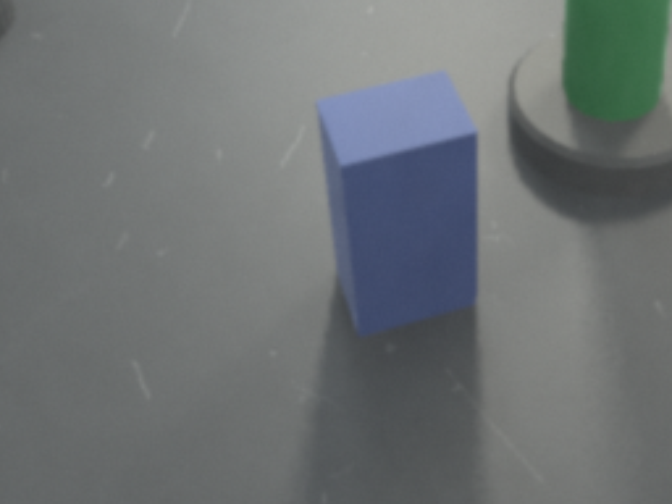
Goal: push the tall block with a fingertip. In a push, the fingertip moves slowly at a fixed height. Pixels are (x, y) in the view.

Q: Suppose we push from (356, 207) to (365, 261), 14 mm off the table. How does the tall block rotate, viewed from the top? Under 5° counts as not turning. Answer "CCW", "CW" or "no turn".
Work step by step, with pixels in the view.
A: In the view, it goes mostly down.
The center of mass is at (400, 207). Projected to the push's height, it's at (404, 264).
The push's line passes left of the center of mass.
Pushing down, left of the center of mass, turns it counterclockwise.
Answer: CCW
